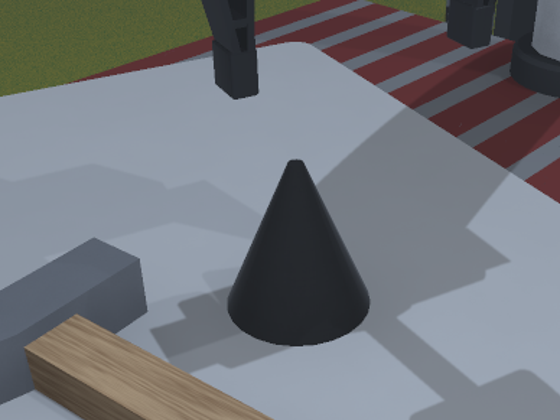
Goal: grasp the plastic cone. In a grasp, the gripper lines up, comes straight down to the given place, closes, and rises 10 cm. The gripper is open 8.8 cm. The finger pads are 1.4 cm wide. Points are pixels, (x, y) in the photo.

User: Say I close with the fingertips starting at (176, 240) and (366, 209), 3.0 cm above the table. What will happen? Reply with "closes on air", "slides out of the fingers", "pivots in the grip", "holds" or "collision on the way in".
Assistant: slides out of the fingers
